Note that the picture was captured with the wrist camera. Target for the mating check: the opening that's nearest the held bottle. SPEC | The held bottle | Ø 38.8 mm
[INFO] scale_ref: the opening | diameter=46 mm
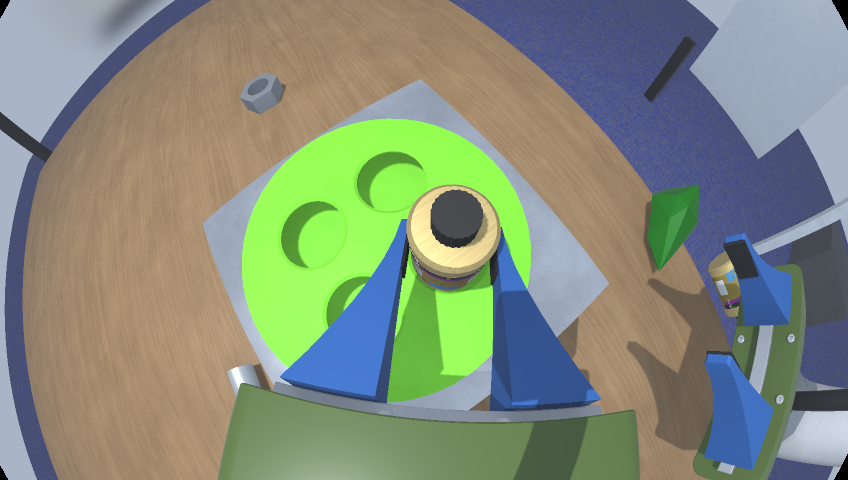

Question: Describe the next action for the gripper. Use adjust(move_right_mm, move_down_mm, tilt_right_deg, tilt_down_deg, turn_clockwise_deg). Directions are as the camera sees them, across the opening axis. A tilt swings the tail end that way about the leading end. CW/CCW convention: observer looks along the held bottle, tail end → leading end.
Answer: adjust(1.8, -4.6, 0, 0, 0)
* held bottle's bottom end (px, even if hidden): (446, 258)
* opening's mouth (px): (449, 252)
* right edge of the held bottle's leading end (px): (476, 258)
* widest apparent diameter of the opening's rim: 76 px
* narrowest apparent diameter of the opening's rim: 74 px
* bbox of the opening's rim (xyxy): [410, 216, 487, 290]
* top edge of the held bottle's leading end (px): (446, 230)
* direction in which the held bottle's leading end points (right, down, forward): [0.03, 0.29, 0.96]
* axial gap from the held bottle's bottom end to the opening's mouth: 4.1 mm
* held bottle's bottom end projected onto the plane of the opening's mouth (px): (446, 260)
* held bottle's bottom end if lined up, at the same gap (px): (449, 250)
